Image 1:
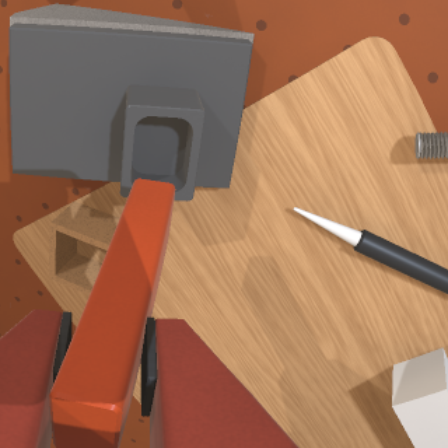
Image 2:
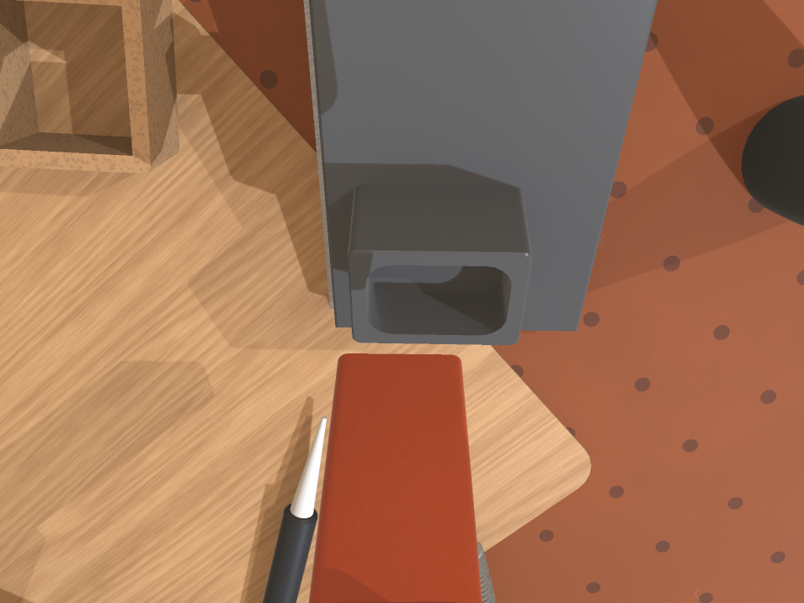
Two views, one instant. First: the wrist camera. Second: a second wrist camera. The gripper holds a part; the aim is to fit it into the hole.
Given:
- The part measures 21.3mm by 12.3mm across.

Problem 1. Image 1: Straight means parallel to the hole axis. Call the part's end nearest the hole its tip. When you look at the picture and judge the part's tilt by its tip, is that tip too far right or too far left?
The tip is too far right.

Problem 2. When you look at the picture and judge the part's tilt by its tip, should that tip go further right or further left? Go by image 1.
The tip should go further left.

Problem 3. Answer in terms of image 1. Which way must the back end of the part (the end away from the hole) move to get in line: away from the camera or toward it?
Away from the camera

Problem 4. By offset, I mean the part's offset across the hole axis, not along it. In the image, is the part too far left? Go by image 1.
Yes

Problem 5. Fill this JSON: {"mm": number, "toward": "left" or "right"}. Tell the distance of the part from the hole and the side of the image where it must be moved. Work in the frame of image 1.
{"mm": 4.1, "toward": "right"}

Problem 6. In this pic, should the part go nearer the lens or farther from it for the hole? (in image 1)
Nearer
